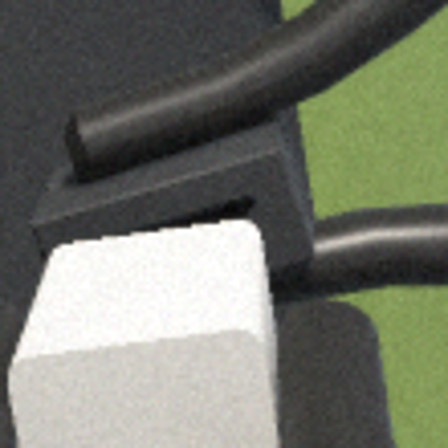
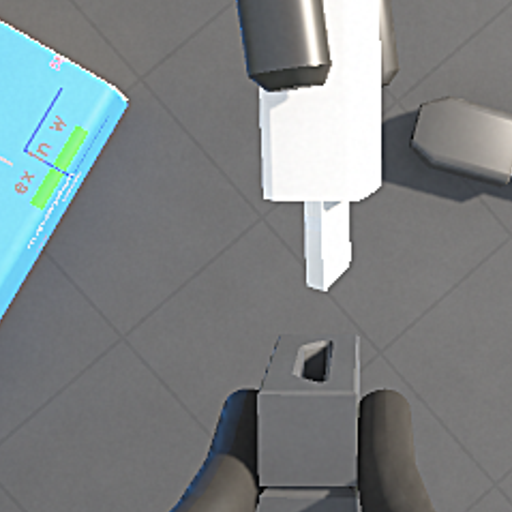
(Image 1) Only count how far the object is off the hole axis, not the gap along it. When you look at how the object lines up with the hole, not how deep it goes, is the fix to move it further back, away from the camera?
Yes

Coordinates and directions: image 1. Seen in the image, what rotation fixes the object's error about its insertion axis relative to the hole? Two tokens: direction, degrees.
anticlockwise 9

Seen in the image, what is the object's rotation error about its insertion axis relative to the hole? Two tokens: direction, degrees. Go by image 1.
clockwise 9
